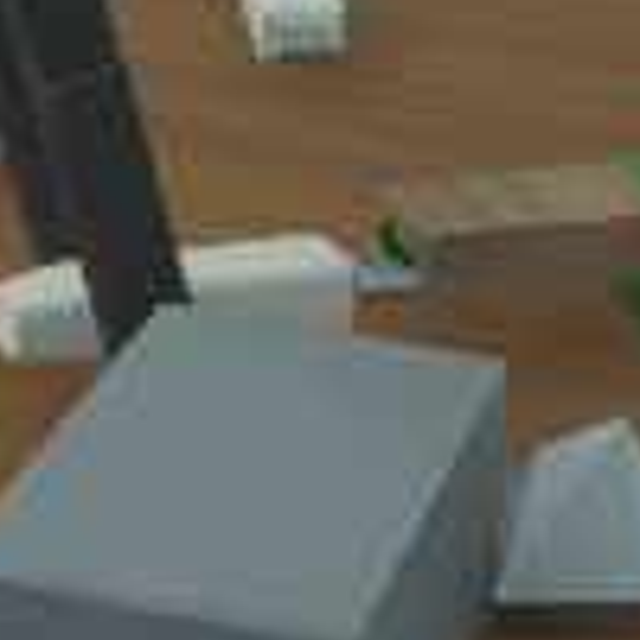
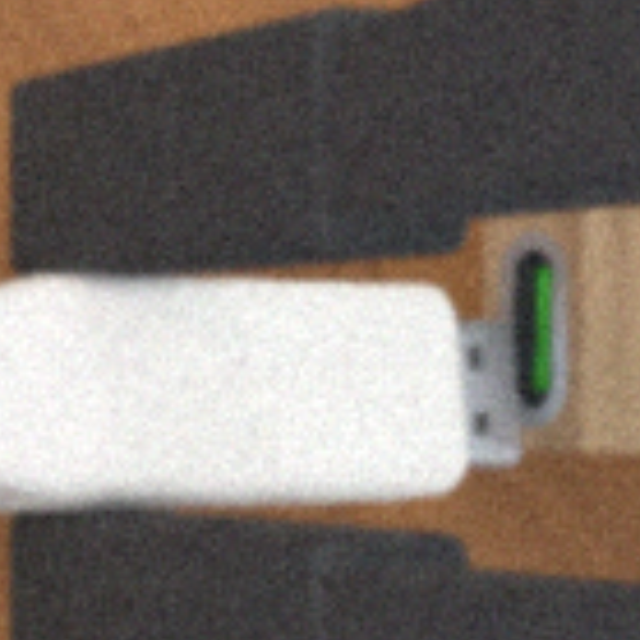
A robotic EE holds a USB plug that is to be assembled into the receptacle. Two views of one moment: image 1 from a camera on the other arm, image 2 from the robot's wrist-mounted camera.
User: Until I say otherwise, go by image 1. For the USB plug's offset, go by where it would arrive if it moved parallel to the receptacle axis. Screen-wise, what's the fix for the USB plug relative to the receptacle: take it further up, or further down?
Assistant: Take it further up on the screen.

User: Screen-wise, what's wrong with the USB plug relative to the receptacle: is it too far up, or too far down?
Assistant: It's too far down on the screen.

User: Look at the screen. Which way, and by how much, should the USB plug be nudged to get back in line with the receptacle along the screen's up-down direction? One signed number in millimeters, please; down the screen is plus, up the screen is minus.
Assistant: -2.8 mm

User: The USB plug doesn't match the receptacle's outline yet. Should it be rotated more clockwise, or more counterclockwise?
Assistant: It should be rotated more clockwise.

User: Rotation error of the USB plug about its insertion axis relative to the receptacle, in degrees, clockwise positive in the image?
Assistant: -7.3

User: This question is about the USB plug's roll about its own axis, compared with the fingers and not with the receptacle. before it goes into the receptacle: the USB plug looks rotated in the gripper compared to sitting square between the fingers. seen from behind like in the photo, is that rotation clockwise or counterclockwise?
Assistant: counterclockwise

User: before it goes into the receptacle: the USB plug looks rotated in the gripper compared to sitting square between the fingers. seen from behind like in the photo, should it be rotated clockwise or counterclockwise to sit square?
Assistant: clockwise

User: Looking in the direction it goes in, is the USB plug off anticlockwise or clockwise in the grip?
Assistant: anticlockwise

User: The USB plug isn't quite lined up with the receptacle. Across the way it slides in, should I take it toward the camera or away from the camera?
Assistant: away

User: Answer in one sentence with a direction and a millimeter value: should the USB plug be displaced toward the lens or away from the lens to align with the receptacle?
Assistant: It should be displaced 2.6 mm away from the lens.
